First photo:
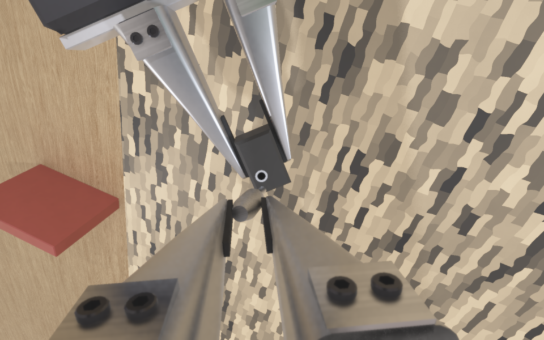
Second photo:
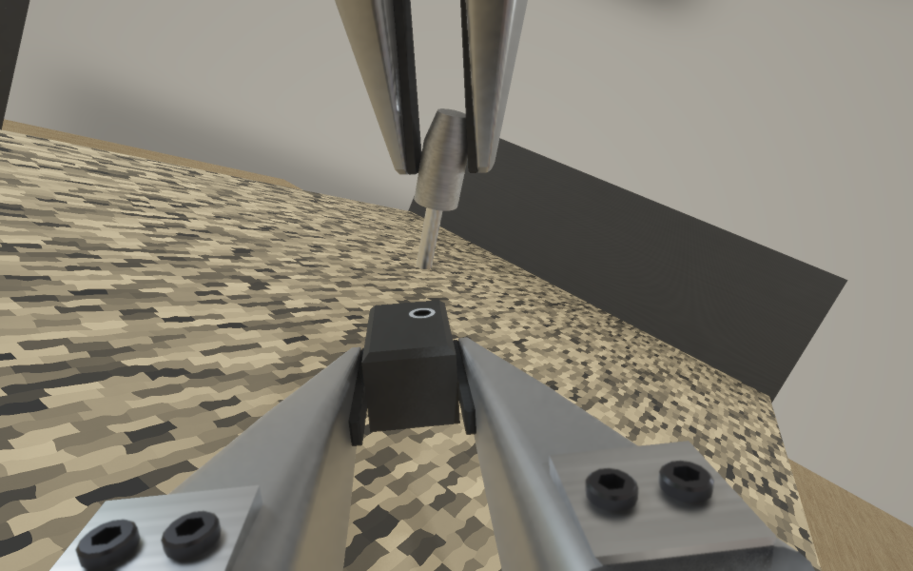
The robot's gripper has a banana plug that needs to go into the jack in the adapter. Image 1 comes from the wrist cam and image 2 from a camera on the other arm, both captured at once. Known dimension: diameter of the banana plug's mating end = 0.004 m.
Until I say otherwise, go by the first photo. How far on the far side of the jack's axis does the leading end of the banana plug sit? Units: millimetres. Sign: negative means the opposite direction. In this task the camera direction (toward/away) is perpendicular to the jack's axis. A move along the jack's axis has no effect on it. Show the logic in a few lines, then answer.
The first photo: tip at [262, 189], jack at [261, 176]
The second photo: tip at [423, 267], jack at [422, 313]
Let g be the gap along the axis, d the offset away from the first photo's camera, and s the offset to the right in the first photo
s ≈ -0.4 mm
In the first photo it looks 7.1 mm out along the axis: 0.31 g + 0.95 d = 7.1
In the second photo it looks 11.5 mm out along the axis: 0.93 g + 0.36 d + 0.09 s = 11.5
Solving: g = 10.9 mm, d = 3.9 mm
Answer: 3.9
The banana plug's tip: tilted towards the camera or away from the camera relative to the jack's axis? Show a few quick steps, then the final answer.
Tip at [262, 189]
30 mm back along its center line: [246, 207]
If it were straight, that would be at [266, 214]
The difference has a component of 8.9 px towards the camera
At about 2.15 px/mm, that's 8.9 / 2.15 = 4.1 mm
Its back end leans asin(4.1 / 30) = 8° that way, so its tip points away from the camera
Answer: Away
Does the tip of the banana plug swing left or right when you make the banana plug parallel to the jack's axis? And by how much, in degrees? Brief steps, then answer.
Tip at [262, 189]
30 mm back along its center line: [246, 207]
If it were straight, that would be at [266, 214]
The difference has a component of 18.9 px left
At about 2.34 px/mm, that's 18.9 / 2.34 = 8.1 mm
Its back end leans asin(8.1 / 30) = 16° that way, so its tip points right
Answer: 16° left
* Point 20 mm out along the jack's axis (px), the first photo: [263, 188]
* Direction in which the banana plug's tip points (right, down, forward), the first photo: [0.22, -0.19, 0.96]
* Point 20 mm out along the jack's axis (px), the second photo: [415, 236]
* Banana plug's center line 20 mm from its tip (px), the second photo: [437, 194]
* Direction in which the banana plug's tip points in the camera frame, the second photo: [-0.19, 0.86, 0.48]
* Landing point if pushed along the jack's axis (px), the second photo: [426, 307]
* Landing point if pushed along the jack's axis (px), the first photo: [261, 182]
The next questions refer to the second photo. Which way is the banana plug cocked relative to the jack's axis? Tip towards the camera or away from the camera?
Away
